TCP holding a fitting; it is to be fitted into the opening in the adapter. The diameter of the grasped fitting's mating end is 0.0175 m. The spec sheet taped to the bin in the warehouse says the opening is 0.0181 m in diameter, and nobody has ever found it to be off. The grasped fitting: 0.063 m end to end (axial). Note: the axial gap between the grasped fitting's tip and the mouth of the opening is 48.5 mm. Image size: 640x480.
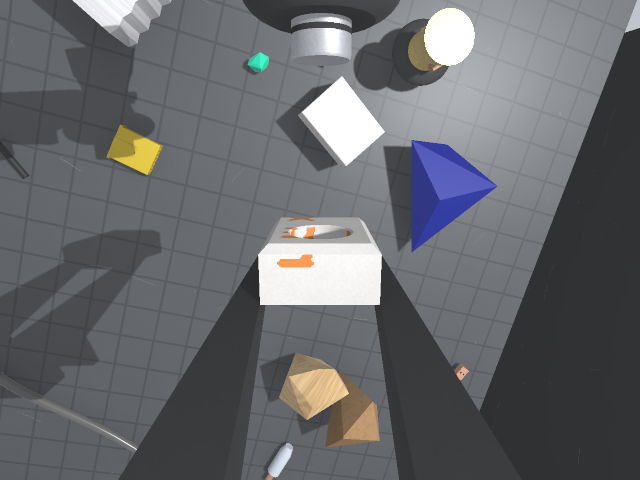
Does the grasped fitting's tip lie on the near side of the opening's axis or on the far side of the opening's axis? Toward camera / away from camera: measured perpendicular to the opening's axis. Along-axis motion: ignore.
far side
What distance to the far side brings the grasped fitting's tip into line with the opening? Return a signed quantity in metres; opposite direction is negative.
-0.013
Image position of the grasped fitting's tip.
(321, 60)
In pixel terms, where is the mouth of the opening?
(320, 231)
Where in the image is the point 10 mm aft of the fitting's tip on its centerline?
(321, 23)
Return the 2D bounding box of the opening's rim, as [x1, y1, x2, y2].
[289, 225, 351, 238]
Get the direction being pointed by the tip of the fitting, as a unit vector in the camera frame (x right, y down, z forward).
[0.00, 0.97, 0.24]
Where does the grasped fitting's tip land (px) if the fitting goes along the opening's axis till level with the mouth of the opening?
(321, 223)
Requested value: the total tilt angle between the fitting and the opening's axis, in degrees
0
